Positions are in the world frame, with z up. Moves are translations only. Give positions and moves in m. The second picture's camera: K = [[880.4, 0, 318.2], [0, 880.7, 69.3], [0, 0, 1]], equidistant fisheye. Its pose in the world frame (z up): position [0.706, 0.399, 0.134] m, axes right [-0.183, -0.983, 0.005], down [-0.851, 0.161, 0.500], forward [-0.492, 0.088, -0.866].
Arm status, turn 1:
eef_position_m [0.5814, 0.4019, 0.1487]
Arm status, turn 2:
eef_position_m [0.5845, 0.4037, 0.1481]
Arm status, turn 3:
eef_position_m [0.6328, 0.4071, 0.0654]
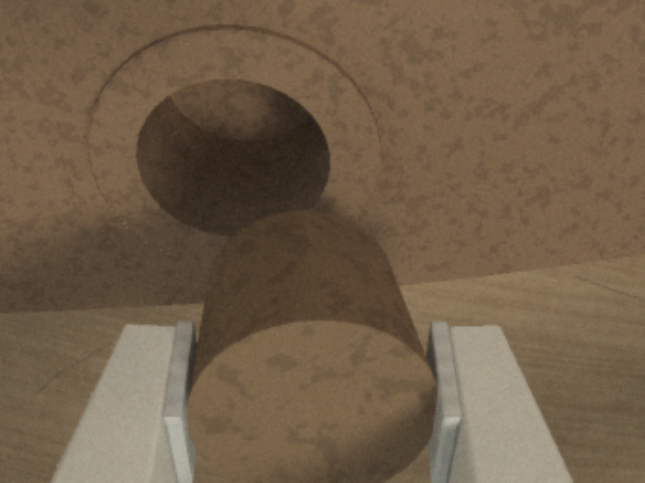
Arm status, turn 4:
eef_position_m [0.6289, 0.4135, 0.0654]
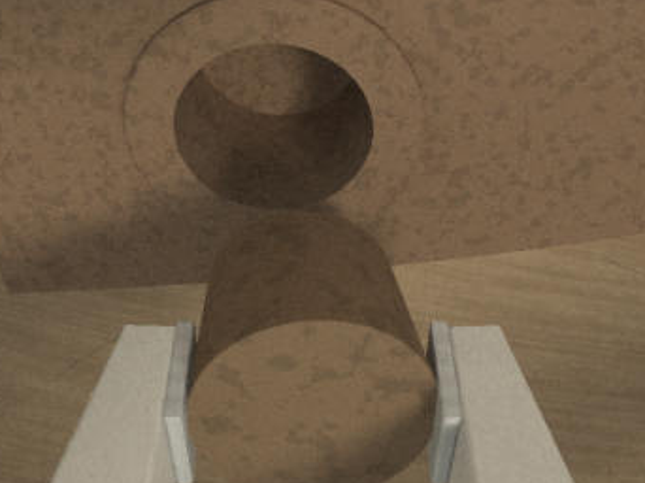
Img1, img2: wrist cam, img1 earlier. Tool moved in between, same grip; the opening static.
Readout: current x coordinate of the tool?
0.6289 m
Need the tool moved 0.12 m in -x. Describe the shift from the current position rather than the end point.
[-0.1200, 0.0000, 0.0000]
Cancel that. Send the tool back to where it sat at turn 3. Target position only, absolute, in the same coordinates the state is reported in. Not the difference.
[0.6328, 0.4071, 0.0654]
